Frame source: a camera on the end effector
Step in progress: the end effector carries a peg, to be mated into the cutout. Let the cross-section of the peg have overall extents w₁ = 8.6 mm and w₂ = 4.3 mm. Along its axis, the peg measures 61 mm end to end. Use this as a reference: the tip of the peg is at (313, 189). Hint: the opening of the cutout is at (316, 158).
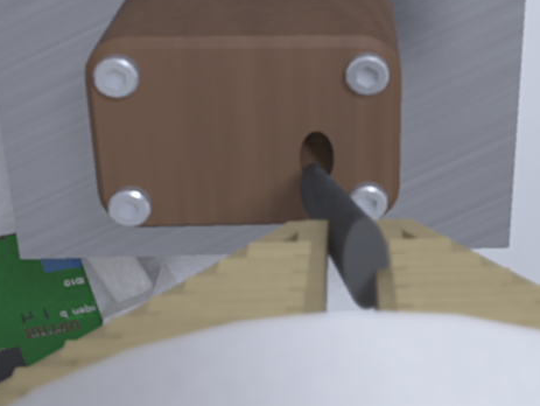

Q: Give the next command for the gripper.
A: Tilt the peg's rear end 5 deg left and 26 deg farther from the camera, pivoting on its leading end. Shift the peg 4.1 mm closer to the camera. Then push it straight in.
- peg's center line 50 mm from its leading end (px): (352, 243)
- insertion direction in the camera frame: [-0.07, -0.35, 0.93]
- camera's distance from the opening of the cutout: 15.3 cm
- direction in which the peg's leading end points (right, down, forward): [-0.19, 0.08, 0.98]
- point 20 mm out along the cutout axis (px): (312, 230)
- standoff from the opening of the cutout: 2.9 mm
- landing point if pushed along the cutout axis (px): (314, 180)
